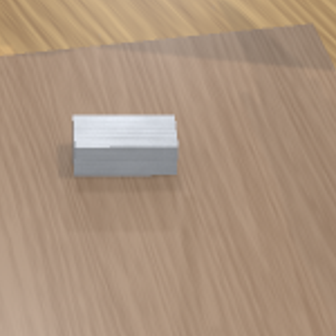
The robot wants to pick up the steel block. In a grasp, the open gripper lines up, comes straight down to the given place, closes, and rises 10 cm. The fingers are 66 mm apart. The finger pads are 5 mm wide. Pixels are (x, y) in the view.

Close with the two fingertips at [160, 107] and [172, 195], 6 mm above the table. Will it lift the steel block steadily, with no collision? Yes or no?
Yes
